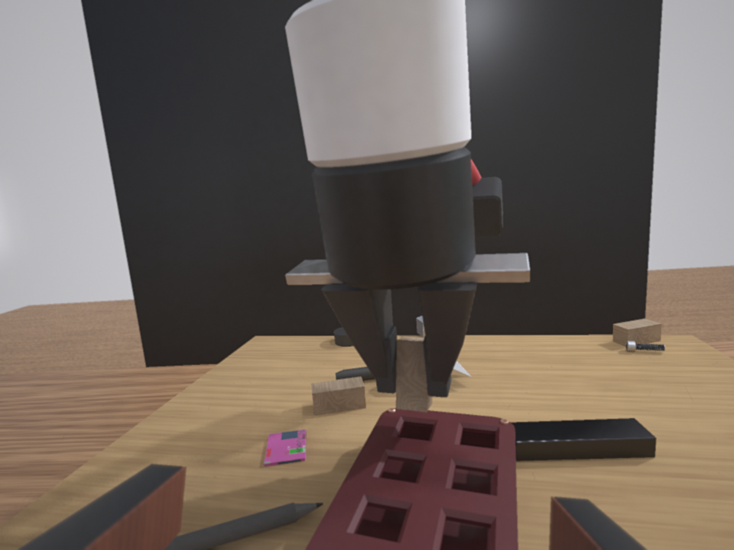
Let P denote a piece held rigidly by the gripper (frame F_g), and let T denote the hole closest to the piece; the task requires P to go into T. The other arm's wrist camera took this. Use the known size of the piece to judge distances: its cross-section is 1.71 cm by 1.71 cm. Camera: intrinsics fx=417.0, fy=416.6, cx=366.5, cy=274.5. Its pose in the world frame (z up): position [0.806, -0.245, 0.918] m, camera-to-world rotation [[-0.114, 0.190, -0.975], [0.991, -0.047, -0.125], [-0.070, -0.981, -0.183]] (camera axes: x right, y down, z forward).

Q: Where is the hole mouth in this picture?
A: (415, 427)
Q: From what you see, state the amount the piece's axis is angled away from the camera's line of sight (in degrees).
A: 75°
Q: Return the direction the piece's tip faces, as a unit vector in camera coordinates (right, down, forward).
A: [-0.02, 1.00, -0.04]
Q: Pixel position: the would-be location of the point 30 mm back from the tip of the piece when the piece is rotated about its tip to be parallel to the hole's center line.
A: (411, 356)
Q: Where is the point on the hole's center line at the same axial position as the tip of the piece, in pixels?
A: (414, 406)
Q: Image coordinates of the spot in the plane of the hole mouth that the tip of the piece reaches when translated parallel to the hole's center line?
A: (415, 428)
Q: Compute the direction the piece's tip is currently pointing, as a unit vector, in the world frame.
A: [0.23, -0.06, -0.97]
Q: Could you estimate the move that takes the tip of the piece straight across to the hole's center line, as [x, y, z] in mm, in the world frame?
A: [-0.4, -0.1, 0.0]
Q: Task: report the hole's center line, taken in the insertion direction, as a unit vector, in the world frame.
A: [0.00, 0.00, -1.00]
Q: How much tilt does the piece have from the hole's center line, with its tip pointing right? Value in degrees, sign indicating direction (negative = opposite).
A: -4
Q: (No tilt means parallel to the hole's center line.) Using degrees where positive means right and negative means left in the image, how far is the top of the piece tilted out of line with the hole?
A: 4°
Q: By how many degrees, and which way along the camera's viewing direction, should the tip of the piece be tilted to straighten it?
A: 13° away from the camera
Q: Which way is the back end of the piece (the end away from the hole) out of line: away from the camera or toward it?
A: Away from the camera
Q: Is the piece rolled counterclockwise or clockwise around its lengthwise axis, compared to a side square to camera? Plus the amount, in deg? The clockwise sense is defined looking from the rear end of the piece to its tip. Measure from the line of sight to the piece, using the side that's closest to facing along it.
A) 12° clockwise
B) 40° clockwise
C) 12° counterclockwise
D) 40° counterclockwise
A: A
